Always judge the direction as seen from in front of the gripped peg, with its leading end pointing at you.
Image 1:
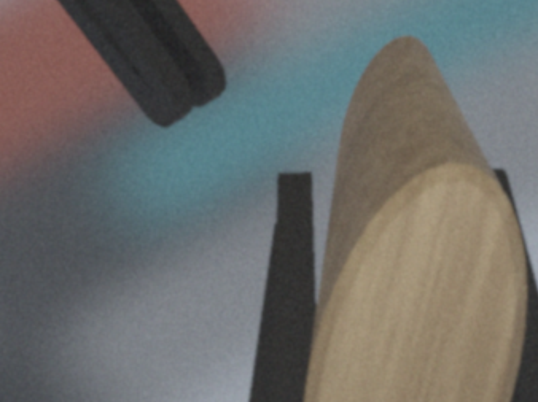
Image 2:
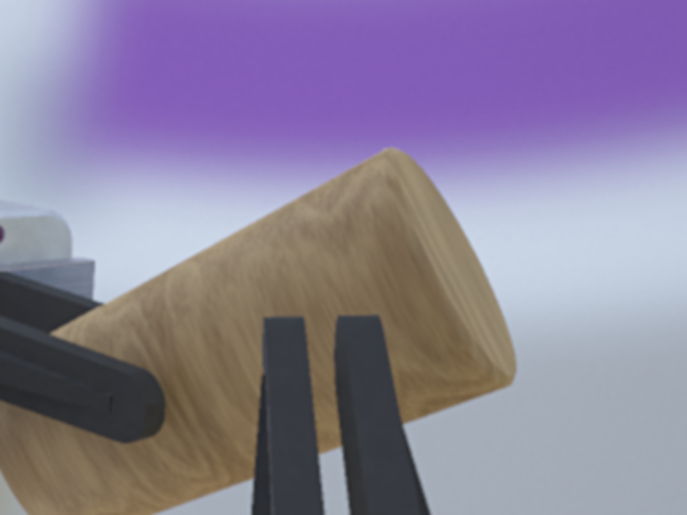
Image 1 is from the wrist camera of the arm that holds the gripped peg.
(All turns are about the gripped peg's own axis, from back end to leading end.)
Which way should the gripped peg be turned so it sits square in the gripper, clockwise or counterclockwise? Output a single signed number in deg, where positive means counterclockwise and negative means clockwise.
-13

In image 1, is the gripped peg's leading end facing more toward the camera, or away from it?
away

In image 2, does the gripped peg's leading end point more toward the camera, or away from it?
toward

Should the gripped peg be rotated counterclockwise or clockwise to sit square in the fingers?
clockwise
